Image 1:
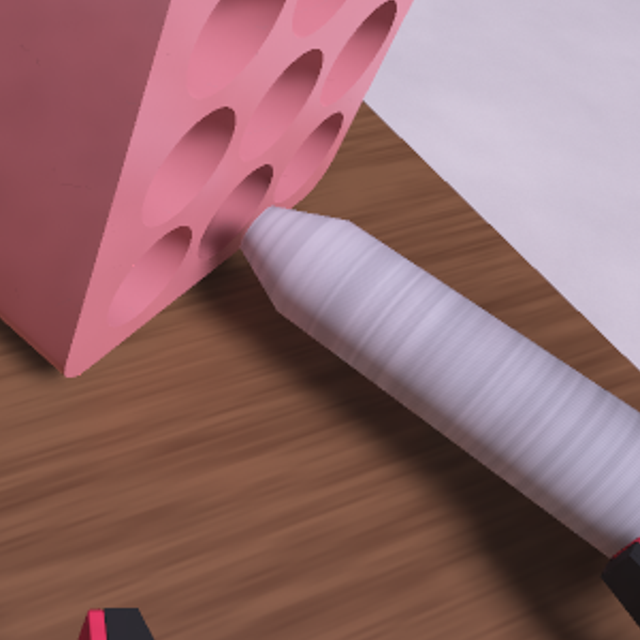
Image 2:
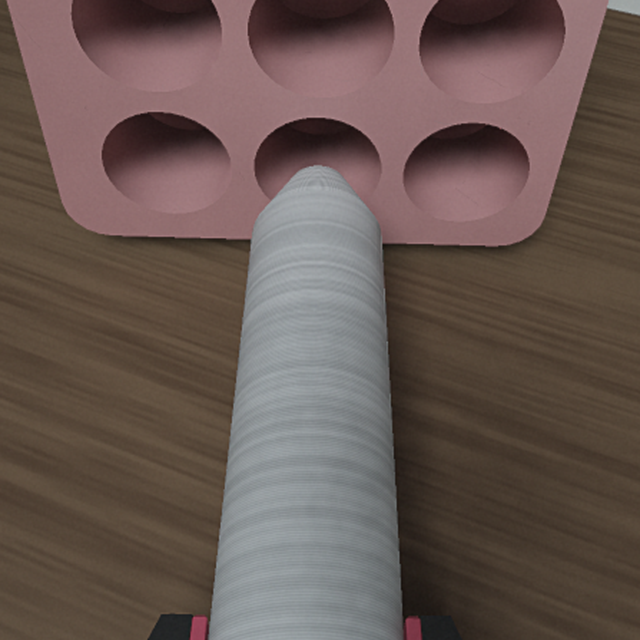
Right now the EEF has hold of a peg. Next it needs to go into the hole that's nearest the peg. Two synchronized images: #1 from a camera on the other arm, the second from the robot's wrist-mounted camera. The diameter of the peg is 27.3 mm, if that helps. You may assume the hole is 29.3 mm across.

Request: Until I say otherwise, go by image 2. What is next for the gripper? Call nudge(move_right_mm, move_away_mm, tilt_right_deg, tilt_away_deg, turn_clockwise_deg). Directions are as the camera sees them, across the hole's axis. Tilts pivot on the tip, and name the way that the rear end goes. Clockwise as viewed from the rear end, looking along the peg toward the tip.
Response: nudge(-0.2, -0.1, 0, 0, 0)
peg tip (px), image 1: [257, 227]
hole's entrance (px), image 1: [235, 213]
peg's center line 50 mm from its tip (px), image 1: [441, 356]
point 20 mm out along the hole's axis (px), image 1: [302, 260]
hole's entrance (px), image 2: [317, 170]
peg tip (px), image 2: [318, 188]
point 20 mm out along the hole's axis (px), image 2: [316, 229]
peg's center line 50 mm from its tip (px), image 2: [313, 368]
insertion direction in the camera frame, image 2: [-0.01, -0.72, 0.70]
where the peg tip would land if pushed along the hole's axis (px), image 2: [318, 170]
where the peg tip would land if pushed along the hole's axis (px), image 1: [236, 212]
